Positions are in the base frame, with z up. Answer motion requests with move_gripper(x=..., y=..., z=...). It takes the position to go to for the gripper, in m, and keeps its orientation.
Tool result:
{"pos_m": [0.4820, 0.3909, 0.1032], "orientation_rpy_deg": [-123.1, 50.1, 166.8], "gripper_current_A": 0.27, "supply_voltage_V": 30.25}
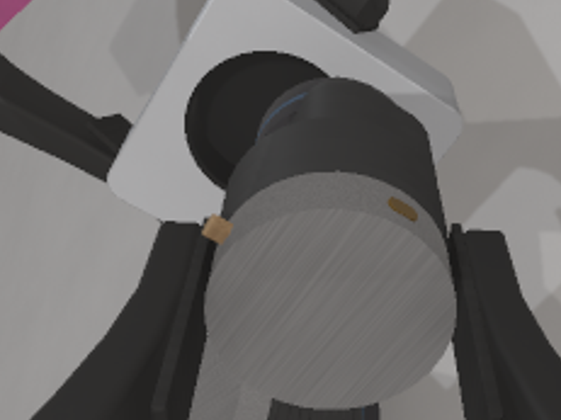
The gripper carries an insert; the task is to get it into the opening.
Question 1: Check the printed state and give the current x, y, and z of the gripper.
[0.4820, 0.3909, 0.1032]
